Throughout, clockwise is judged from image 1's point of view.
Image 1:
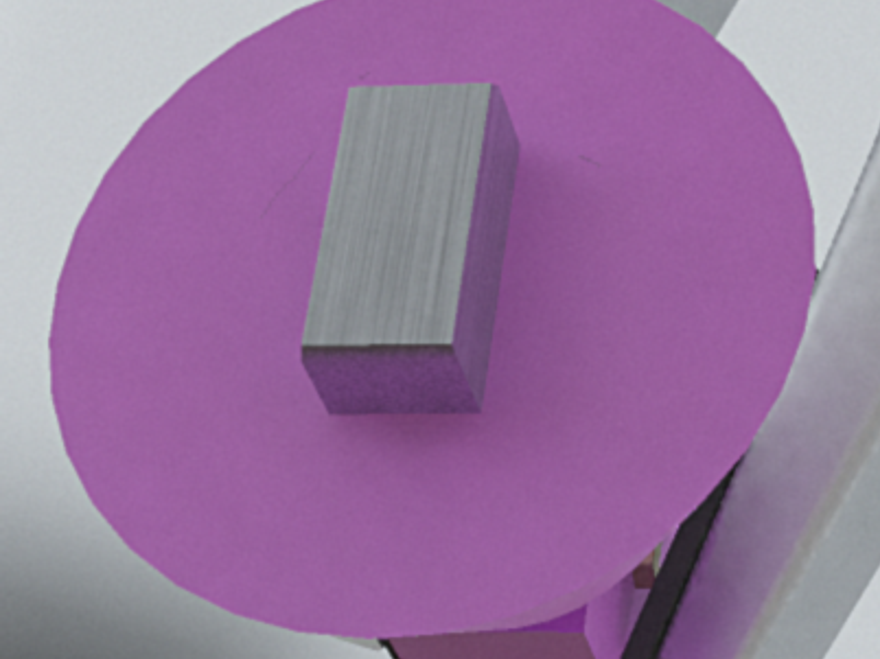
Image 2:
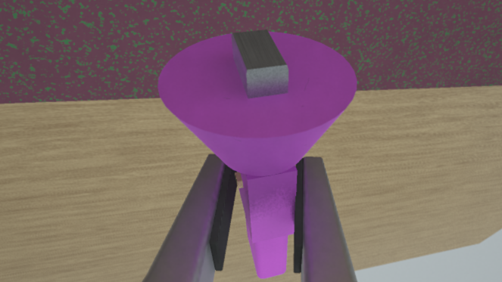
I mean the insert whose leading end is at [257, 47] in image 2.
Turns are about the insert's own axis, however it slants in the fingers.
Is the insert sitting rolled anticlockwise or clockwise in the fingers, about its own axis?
Anticlockwise
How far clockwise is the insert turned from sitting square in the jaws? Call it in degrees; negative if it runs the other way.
-17.3
